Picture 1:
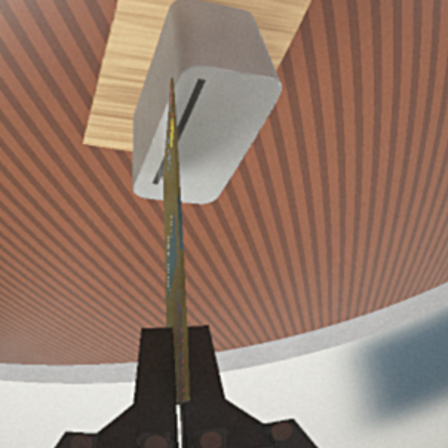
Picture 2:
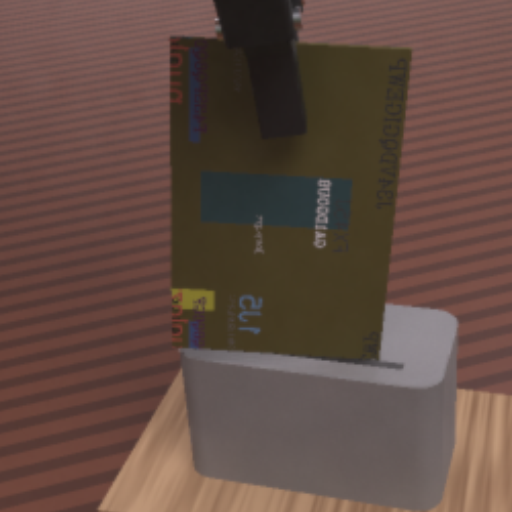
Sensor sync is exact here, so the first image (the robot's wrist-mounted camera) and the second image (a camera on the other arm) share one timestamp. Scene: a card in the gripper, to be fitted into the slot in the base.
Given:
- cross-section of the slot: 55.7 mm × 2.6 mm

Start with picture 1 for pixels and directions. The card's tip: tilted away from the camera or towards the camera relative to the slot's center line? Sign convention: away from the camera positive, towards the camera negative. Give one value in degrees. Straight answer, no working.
-6
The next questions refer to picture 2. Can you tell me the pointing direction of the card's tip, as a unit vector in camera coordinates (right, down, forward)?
[-0.03, 0.86, 0.51]
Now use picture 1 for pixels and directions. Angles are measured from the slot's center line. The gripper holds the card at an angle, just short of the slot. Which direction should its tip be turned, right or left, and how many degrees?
Left, 2 degrees
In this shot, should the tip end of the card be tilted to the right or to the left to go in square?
It should be tilted to the left.
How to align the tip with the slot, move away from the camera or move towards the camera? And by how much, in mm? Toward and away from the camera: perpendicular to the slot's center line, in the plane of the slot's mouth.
Away, 6 mm
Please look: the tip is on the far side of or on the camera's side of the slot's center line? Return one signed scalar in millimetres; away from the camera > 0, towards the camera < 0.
-6
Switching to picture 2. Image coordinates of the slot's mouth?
(298, 353)
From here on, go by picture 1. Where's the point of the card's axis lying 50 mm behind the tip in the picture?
(172, 276)
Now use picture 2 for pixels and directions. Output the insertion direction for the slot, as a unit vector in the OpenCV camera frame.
[0.07, 0.87, 0.49]
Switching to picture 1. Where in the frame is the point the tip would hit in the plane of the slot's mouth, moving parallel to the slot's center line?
(167, 127)
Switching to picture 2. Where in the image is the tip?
(275, 353)
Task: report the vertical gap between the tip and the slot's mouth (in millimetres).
3 mm
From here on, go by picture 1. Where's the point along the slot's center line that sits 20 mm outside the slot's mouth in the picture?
(180, 184)
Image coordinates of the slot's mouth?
(176, 138)
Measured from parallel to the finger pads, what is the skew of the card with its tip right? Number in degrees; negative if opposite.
1
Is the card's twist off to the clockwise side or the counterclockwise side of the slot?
counterclockwise
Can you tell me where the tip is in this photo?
(167, 133)
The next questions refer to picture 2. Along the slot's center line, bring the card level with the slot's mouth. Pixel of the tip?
(275, 361)
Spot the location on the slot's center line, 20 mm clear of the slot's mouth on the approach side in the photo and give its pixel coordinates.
(294, 289)
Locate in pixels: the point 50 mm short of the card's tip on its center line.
(283, 184)
